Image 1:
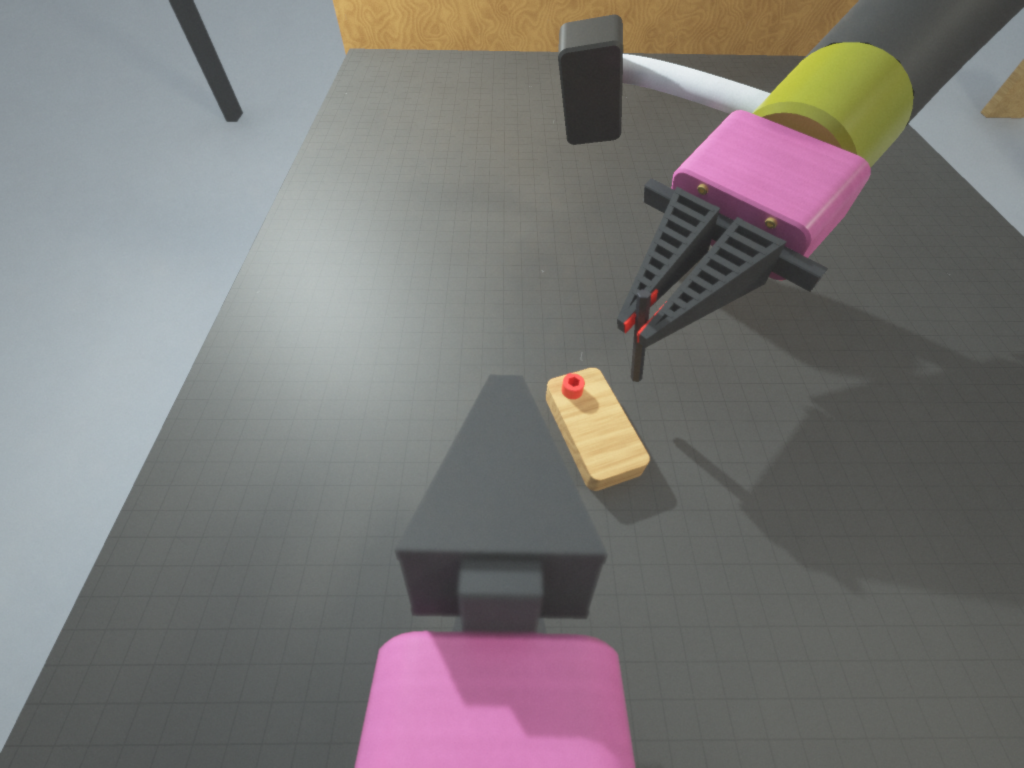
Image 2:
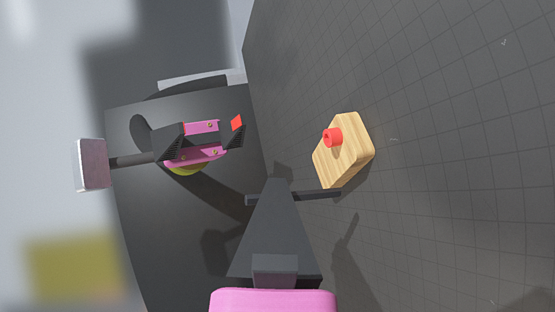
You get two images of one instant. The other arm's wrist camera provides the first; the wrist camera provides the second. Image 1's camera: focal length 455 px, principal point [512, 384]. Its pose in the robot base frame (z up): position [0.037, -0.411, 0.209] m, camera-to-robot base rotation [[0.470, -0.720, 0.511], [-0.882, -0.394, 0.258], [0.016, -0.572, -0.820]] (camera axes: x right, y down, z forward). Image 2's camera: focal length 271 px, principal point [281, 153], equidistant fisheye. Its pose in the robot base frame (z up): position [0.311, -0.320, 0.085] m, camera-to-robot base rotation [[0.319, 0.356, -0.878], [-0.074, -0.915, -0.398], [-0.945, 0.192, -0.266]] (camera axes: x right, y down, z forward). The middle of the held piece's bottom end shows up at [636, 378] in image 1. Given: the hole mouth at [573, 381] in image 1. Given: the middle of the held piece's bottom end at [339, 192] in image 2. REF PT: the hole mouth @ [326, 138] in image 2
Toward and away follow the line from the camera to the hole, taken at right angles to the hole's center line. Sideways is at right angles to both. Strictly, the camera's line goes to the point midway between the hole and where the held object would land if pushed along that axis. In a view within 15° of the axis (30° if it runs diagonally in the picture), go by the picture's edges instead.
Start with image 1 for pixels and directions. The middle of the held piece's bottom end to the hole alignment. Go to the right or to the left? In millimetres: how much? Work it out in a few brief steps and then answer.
Tip at [636, 378], hole at [573, 381]
Gap along the axis ≈ 0.6 mm
Pushed straight in, it lands at [636, 379]
Its miss has a component of 58.4 px to the right
Scale that way ≈ 1.95 px/mm
Offset = 58.4 / 1.95 = 29.9 mm
So: 29.9 mm left
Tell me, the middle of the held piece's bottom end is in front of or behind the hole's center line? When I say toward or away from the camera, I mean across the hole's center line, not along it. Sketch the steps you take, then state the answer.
Image 1: tip at [636, 378], hole at [573, 381]
Image 2: tip at [339, 192], hole at [326, 138]
Let g be the gap along the axis, d the offset away from image 1's camera, and s the offset to the right in image 1
s ≈ 30.0 mm
In image 1 it looks 8.6 mm out along the axis: 0.59 g + 0.8 d - 0.09 s = 8.6
In image 2 it looks -1.6 mm out along the axis: 0.9 g - 0.41 d + 0.12 s = -1.6
Solving: g = 0.5 mm, d = 13.8 mm
So: behind
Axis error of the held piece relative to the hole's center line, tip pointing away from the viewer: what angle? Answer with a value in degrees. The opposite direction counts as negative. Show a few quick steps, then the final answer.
Tip at [636, 378]
50 mm back along its center line: [643, 304]
If it were straight, that would be at [664, 311]
The difference has a component of 3.0 px away from the viewer
At about 1.6 px/mm, that's 3.0 / 1.6 = 1.9 mm
Its back end leans asin(1.9 / 50) = 2° that way, so its tip points toward the viewer
So: -2
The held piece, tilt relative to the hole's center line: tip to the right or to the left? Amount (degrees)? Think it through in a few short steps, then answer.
Tip at [636, 378]
50 mm back along its center line: [643, 304]
If it were straight, that would be at [664, 311]
The difference has a component of 21.8 px to the left
At about 2.35 px/mm, that's 21.8 / 2.35 = 9.3 mm
Its back end leans asin(9.3 / 50) = 11° that way, so its tip points to the right
So: 11° right
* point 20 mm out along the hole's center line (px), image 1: [579, 358]
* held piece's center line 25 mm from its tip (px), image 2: [300, 195]
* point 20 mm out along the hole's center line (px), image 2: [295, 144]
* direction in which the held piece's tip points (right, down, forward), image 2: [0.94, -0.02, 0.35]
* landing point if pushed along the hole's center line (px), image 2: [340, 191]
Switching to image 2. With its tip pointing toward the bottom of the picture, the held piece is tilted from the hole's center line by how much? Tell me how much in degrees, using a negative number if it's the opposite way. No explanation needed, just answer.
+9
